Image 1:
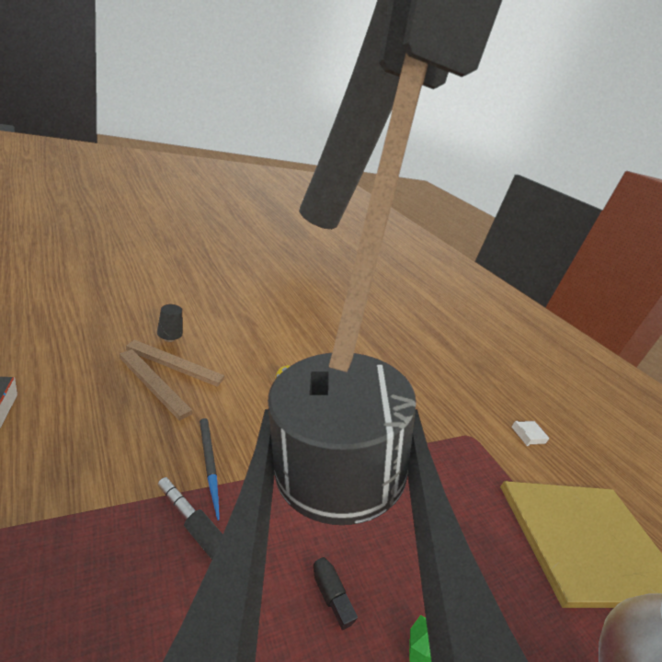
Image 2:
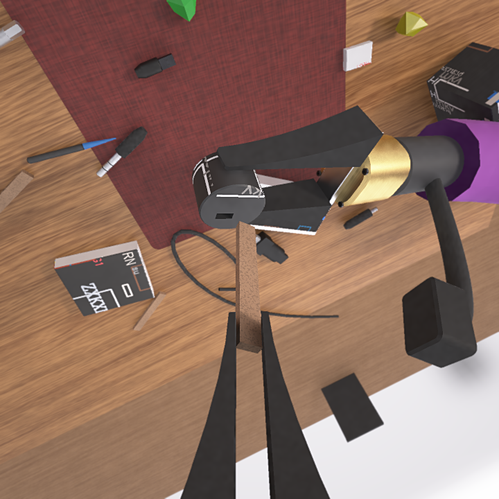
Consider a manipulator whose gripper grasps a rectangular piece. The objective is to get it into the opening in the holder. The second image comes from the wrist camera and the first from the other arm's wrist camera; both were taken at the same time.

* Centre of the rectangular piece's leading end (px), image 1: (340, 363)
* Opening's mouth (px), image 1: (319, 382)
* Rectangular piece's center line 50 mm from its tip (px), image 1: (393, 155)
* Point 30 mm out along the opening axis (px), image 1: (317, 284)
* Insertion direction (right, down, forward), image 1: [0.00, 0.87, 0.49]
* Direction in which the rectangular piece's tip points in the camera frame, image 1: [-0.23, 0.95, 0.21]
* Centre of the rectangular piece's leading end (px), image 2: (245, 226)
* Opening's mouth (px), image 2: (224, 216)
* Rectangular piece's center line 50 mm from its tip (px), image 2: (247, 292)
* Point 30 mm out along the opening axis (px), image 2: (235, 258)
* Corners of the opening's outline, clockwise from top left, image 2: (216, 213), (233, 213), (231, 218), (215, 218)
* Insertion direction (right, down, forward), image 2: [-0.25, -0.81, 0.53]
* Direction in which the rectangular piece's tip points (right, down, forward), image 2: [-0.03, -0.63, 0.78]
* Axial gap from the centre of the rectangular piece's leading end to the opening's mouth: 12.7 mm
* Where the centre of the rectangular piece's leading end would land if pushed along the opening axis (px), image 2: (240, 209)
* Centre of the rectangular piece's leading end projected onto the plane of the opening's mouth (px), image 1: (340, 403)

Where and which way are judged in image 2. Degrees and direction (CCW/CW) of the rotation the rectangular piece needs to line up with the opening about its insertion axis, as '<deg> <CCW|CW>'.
11.0 CCW

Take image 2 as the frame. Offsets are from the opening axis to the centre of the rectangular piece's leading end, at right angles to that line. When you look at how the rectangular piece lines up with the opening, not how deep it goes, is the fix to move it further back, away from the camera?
Yes

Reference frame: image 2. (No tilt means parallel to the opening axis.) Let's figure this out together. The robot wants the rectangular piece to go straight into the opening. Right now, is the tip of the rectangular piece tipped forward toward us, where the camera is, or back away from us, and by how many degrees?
Back away from us, 19.5 degrees.

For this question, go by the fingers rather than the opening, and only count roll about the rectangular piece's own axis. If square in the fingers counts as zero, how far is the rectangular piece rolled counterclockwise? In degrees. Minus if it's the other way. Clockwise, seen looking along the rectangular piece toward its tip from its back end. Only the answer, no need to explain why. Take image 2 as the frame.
-25.7

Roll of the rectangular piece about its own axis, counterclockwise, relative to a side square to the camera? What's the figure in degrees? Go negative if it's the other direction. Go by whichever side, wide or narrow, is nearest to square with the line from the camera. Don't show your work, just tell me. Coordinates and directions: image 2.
-26.7
